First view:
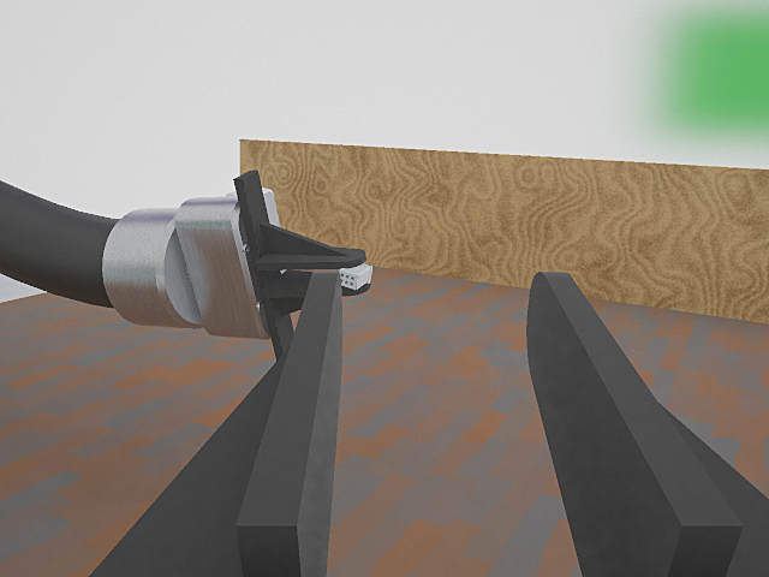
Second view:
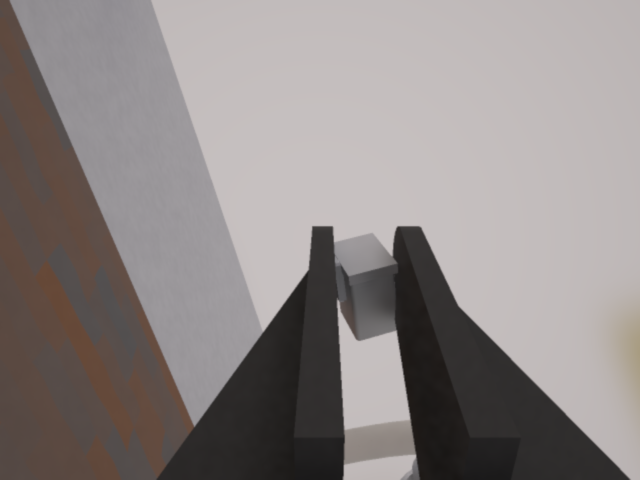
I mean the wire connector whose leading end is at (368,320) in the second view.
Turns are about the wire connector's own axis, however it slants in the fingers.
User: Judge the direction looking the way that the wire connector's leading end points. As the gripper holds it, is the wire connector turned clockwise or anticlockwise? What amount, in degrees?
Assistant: Anticlockwise, 16°
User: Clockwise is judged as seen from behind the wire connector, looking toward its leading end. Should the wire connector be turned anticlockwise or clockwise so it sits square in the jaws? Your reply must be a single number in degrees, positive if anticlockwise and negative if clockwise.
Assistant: -16
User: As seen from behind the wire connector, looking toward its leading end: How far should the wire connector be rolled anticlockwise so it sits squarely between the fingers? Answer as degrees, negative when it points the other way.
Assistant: -16
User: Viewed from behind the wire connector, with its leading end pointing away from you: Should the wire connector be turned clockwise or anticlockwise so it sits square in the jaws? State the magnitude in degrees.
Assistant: Clockwise, 16°
